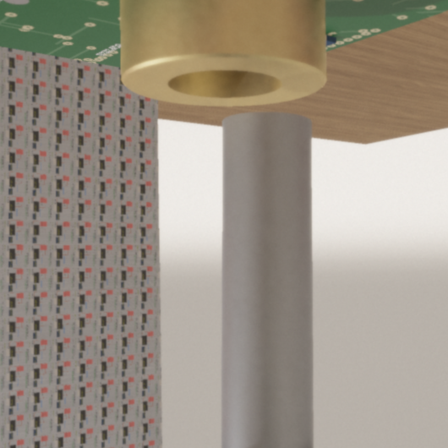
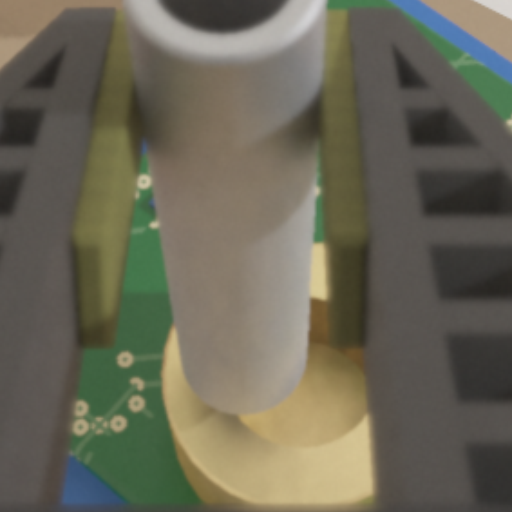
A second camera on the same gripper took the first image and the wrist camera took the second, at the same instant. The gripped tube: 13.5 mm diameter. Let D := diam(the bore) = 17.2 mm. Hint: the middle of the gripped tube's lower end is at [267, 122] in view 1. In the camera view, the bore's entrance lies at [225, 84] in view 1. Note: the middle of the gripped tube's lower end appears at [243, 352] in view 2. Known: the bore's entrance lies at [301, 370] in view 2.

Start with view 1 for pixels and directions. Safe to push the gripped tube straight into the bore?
Not yet. Move the gripped tube 6 mm left. Then push it straight in.
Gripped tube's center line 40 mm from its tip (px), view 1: [267, 390]
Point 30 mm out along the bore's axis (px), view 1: [228, 283]
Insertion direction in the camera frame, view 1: [-0.02, -1.00, 0.05]
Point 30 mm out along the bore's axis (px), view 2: [301, 261]
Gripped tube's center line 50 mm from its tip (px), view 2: [232, 149]
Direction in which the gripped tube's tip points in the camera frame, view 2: [0.00, 0.47, 0.88]
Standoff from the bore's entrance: 6 mm
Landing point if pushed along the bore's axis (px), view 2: [245, 371]
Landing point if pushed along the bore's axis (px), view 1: [266, 84]
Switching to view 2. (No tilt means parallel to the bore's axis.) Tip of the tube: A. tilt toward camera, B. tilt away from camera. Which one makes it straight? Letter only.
A
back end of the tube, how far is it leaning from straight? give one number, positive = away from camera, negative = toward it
-2°
